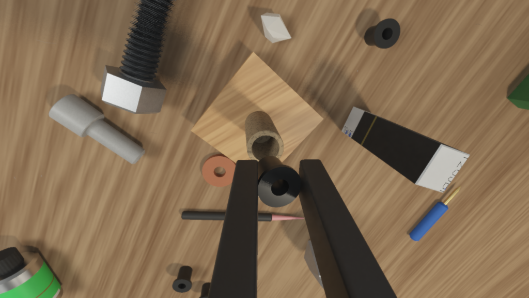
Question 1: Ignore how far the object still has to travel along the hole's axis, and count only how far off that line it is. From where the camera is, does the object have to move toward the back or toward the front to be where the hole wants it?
front

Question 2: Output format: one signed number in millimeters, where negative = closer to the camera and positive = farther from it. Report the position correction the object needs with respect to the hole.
-3.1

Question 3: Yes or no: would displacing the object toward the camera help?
Yes

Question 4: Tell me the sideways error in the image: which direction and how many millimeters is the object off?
Left, 1.1 mm

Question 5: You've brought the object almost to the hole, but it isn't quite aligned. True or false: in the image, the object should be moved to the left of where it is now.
False

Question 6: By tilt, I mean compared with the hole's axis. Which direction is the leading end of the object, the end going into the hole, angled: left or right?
left
